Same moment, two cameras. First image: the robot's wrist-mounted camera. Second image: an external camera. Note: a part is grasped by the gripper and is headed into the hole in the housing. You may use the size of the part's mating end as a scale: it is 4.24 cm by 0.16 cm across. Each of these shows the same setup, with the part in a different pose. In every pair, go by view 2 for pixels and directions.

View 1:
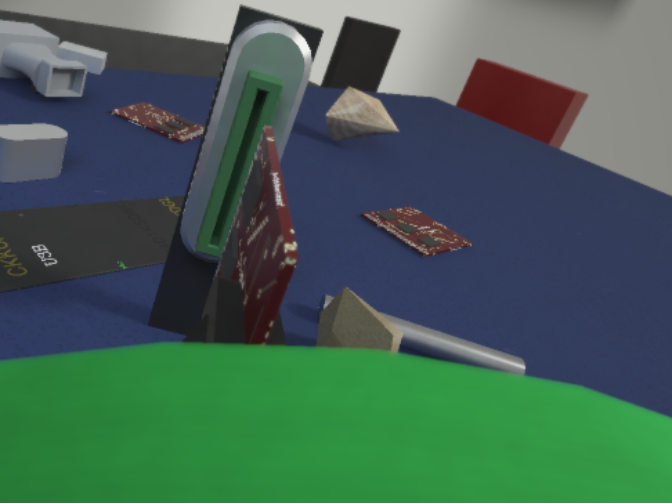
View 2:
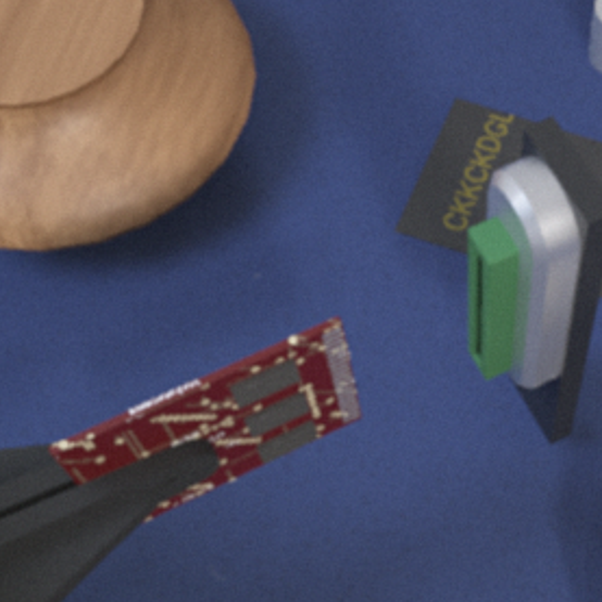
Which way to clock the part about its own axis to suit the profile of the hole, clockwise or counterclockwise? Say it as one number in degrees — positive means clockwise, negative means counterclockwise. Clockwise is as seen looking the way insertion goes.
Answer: 0
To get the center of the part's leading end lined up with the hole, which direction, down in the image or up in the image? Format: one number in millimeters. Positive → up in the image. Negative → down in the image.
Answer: 0
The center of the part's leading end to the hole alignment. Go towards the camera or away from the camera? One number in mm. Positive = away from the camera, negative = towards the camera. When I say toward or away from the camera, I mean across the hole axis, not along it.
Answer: 0
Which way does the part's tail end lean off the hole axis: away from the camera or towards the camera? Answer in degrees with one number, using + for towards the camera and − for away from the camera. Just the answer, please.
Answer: 0
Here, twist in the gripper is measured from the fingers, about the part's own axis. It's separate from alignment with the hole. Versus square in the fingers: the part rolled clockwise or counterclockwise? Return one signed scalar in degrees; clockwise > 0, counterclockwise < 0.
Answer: 0
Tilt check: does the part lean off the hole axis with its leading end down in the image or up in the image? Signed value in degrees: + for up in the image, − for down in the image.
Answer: 0
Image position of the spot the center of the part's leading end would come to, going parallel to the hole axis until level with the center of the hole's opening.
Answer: [477, 311]

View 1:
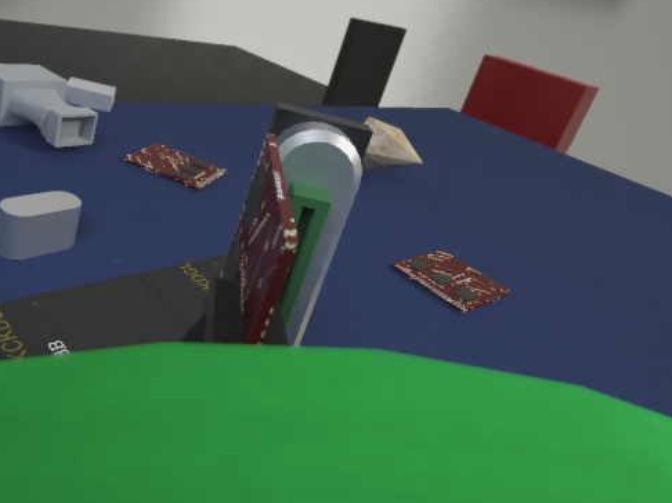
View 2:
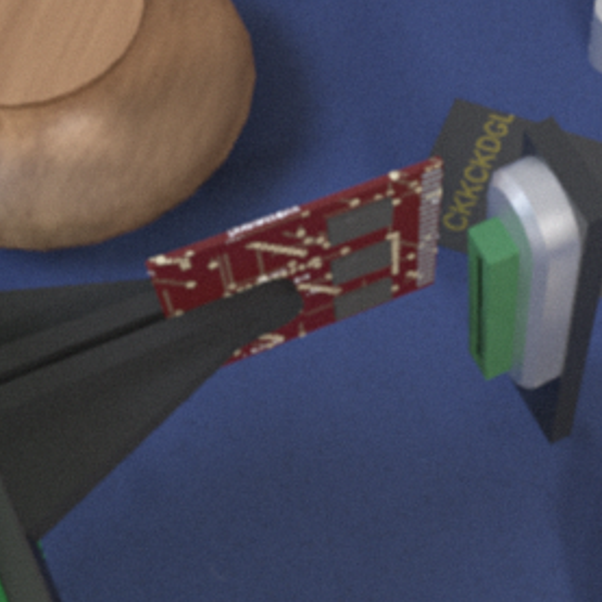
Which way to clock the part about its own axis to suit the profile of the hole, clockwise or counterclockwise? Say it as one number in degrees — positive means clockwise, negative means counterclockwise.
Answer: -2
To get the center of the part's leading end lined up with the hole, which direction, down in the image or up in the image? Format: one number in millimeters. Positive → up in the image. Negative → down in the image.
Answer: -18
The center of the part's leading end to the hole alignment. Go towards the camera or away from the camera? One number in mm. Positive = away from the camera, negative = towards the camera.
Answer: 7
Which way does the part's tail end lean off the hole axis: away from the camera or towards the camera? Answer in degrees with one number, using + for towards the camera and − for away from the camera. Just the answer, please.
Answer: 2
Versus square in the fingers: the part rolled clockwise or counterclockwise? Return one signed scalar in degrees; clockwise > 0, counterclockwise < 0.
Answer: 0
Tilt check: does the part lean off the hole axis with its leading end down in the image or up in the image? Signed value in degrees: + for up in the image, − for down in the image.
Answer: -3
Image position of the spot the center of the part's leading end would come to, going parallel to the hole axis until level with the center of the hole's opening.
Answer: [445, 221]
